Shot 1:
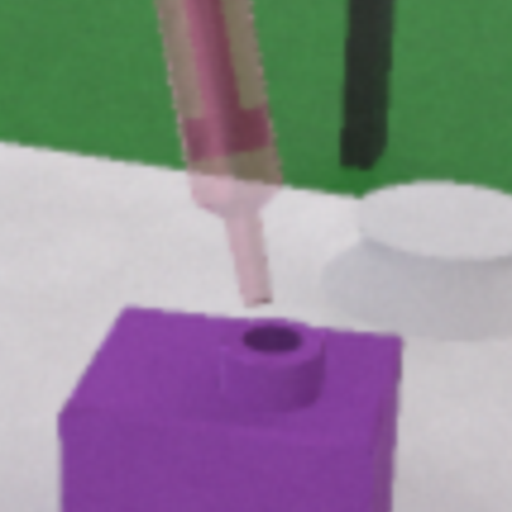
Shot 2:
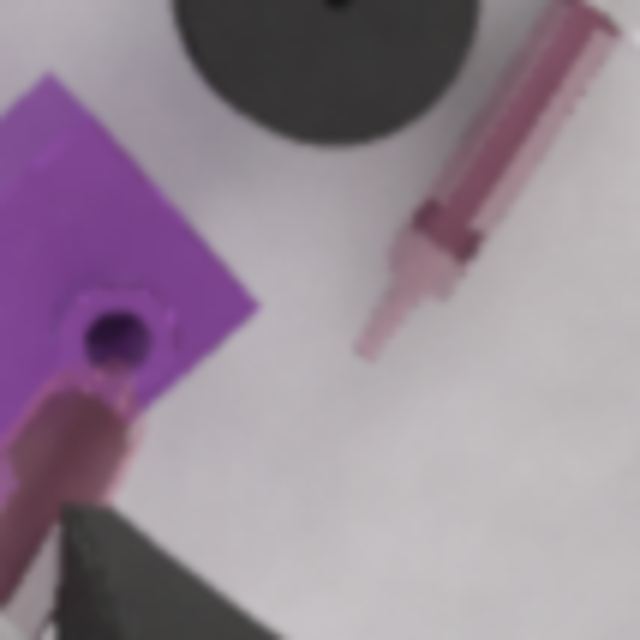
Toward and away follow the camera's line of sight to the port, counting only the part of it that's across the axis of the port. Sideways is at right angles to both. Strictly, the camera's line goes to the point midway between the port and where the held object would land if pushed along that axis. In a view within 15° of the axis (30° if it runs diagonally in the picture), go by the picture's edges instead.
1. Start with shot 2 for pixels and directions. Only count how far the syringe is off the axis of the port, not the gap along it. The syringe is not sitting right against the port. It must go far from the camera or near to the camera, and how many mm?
Near to the camera, by 1.5 mm.
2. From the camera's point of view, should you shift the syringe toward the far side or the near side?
The near side
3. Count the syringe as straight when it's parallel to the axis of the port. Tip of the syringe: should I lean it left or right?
Left.
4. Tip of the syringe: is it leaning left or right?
Right.
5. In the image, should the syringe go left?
No
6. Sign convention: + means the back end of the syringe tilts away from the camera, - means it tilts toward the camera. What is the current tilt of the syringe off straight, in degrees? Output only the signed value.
-11
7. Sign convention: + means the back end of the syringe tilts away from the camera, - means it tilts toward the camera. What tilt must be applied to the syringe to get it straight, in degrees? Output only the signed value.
+11
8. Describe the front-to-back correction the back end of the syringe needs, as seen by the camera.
Leaning away from the camera
